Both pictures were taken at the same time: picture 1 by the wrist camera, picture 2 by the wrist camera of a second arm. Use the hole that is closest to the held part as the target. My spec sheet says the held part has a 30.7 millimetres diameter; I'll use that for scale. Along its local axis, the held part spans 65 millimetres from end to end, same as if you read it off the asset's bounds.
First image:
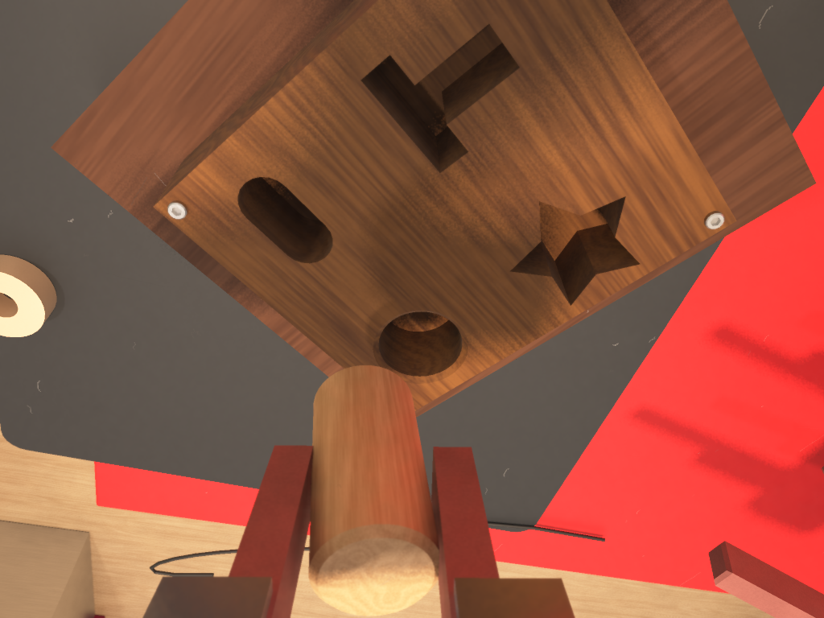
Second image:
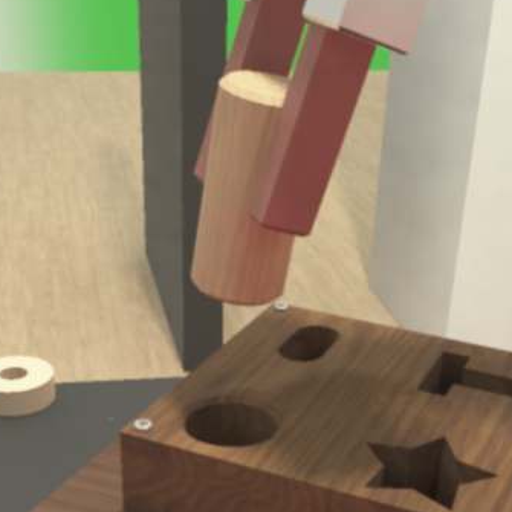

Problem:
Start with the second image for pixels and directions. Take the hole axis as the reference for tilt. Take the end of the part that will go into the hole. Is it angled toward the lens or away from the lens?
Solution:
Away from the lens
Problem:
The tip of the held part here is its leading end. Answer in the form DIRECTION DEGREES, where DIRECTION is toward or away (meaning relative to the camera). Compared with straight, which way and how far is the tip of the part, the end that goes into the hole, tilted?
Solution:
away 2
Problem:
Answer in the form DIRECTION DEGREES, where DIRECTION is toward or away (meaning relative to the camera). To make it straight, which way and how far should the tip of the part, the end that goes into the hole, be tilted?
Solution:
toward 2
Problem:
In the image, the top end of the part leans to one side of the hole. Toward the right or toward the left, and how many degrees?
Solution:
Toward the right, 8°
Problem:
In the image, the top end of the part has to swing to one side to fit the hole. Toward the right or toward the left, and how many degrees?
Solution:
Toward the left, 8°
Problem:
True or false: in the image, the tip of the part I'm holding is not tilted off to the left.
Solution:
False
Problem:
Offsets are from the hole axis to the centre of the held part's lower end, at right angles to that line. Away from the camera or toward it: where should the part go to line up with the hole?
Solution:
Toward it
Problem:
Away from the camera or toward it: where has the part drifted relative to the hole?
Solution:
Away from it
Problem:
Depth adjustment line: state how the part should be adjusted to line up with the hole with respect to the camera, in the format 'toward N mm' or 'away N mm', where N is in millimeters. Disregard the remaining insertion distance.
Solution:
toward 21.3 mm
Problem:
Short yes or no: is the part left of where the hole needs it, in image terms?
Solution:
No
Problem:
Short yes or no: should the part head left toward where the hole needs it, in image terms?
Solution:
Yes
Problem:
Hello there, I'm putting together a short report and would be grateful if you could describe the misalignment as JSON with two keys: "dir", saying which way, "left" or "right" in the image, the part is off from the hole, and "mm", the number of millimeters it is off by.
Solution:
{"dir": "right", "mm": 0.9}
